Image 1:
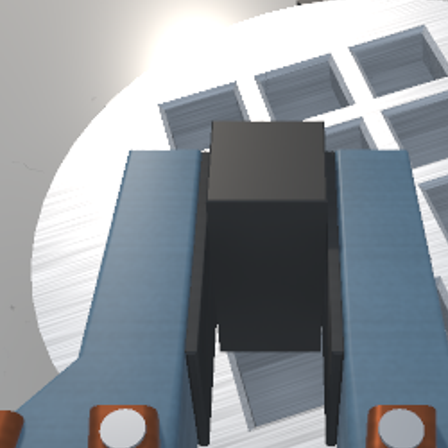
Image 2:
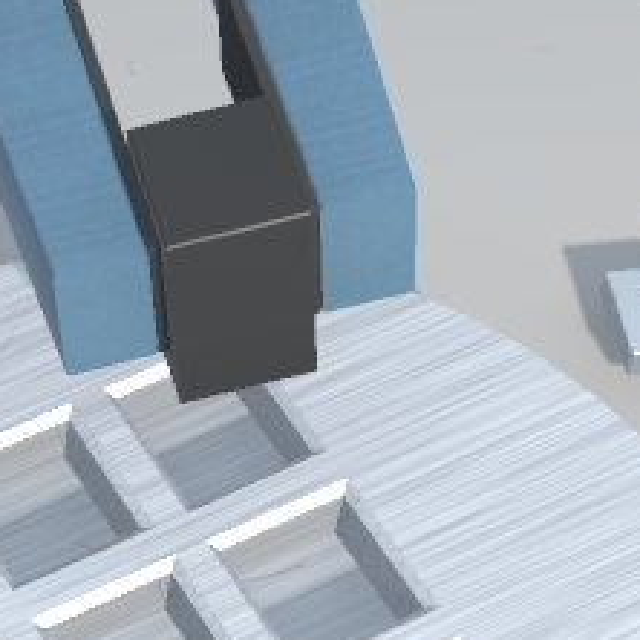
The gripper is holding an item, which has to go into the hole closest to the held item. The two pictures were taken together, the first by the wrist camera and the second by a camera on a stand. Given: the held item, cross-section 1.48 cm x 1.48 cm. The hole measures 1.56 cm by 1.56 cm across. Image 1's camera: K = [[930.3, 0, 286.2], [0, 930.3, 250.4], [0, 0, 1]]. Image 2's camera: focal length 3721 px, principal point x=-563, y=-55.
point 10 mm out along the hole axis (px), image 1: x=277, y=338
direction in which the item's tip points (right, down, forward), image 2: [0.20, 0.57, 0.79]
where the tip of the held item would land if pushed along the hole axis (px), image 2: x=213, y=418
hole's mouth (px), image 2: x=214, y=419
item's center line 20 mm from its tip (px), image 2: x=222, y=234
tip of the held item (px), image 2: x=228, y=329
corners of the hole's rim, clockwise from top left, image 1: x=231, y=347, x=318, y=319, x=345, y=394, x=253, y=424
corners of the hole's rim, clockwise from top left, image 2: x=116, y=392, x=237, y=340, x=313, y=446, x=190, y=501
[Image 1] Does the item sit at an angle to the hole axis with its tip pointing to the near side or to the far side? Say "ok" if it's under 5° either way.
ok
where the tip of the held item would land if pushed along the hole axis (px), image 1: x=287, y=371
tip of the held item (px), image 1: x=270, y=312
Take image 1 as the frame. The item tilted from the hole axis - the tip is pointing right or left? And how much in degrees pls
9° left
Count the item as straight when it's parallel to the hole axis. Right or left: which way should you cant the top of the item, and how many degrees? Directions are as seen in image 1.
Left, 9 degrees
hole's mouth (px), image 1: x=287, y=370
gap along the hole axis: 17.5 mm
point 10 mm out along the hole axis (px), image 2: x=223, y=369
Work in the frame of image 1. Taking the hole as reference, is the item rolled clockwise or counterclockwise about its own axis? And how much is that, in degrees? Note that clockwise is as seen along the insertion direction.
15° clockwise
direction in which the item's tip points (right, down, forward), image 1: [0.00, 0.65, 0.76]
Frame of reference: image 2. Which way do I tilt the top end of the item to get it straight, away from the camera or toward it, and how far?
Away from the camera, 6 degrees
